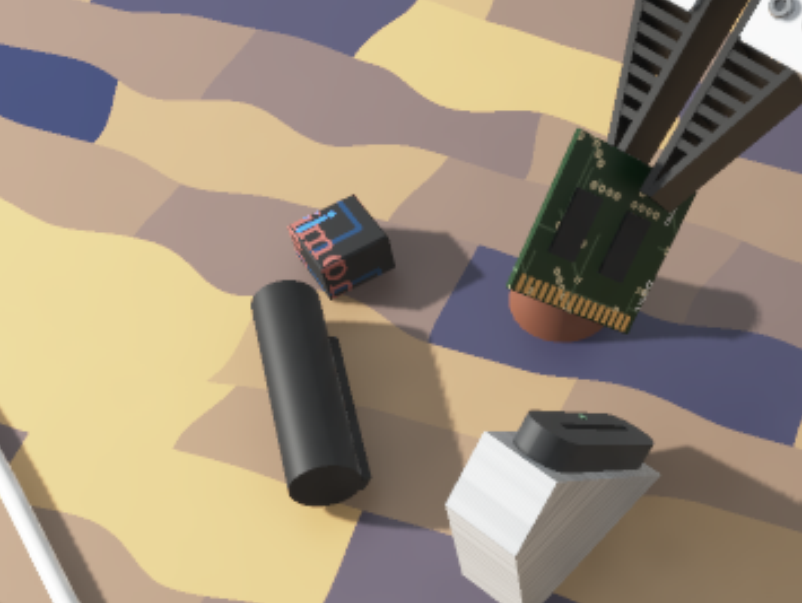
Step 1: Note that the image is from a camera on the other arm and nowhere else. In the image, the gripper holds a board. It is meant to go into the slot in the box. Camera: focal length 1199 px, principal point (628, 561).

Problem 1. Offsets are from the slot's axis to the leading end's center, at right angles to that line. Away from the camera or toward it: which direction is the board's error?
Toward the camera.
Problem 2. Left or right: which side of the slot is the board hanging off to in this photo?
left
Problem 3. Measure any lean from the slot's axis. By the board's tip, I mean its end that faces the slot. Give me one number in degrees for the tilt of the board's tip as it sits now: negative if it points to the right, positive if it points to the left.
-3°
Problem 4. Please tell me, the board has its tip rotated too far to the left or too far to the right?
Too far to the right.
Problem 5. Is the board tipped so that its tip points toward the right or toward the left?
Its tip points toward the right.
